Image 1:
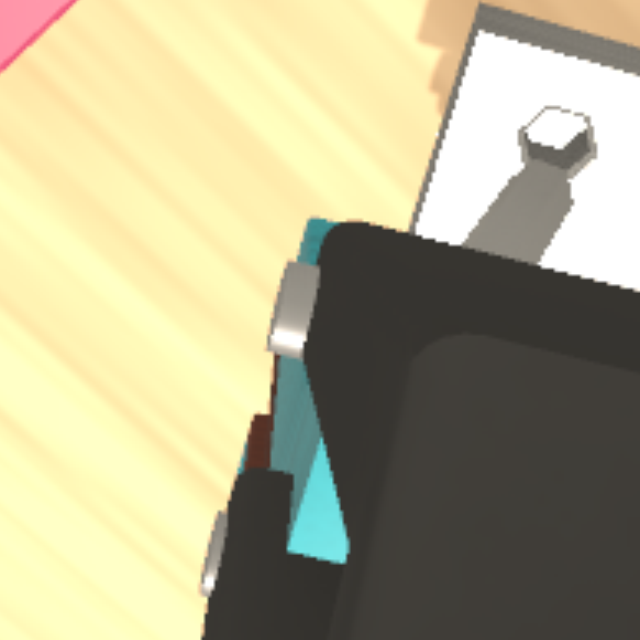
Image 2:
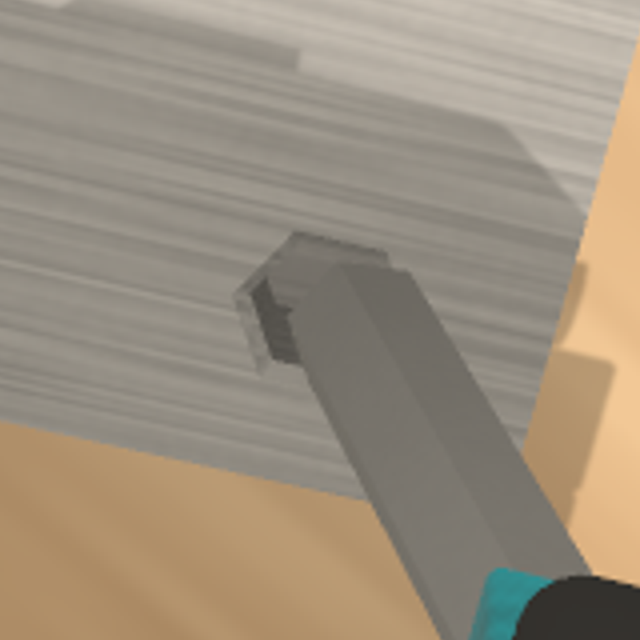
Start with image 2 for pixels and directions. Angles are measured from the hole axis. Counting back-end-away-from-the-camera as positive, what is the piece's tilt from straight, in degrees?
3 degrees
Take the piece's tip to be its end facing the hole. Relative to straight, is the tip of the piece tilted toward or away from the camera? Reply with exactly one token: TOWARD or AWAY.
TOWARD
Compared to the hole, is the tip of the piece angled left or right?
Left.
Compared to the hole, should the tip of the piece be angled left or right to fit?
Right.
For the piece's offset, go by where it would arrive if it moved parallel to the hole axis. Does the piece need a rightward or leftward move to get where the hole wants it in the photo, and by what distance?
Leftward, 1.7 mm
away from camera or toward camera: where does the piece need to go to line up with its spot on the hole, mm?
away from camera, 2.6 mm
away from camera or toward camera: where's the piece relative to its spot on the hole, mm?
toward camera, 2.6 mm
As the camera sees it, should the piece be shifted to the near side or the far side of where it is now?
the far side
